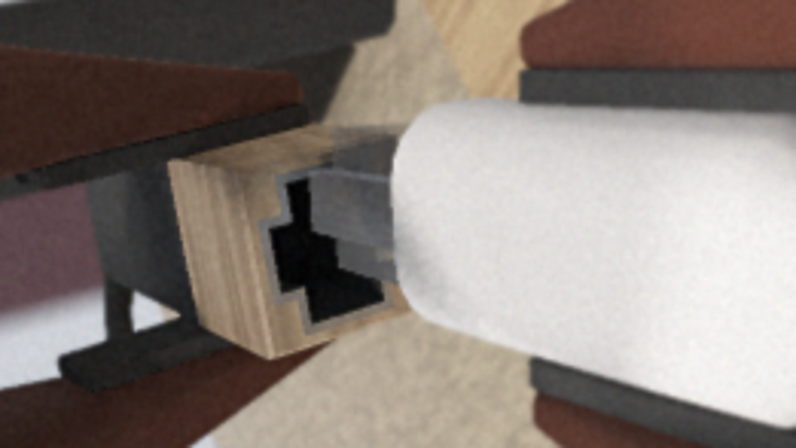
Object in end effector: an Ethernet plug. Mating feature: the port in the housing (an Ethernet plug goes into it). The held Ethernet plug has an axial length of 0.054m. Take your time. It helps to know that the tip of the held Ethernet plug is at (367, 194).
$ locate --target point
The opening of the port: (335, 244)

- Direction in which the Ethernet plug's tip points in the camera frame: [-0.56, 0.00, 0.83]
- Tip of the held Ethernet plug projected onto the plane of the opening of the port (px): (362, 193)
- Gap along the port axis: 1.0 mm

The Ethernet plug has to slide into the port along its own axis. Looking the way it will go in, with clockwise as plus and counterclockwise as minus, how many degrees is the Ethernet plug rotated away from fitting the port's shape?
+8°

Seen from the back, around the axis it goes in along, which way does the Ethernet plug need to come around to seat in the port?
Counterclockwise
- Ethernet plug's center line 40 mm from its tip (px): (717, 251)
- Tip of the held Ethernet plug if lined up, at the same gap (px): (341, 245)

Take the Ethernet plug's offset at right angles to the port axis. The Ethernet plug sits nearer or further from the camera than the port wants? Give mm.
Further, 1.4 mm.

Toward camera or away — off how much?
1.4 mm away from the camera.
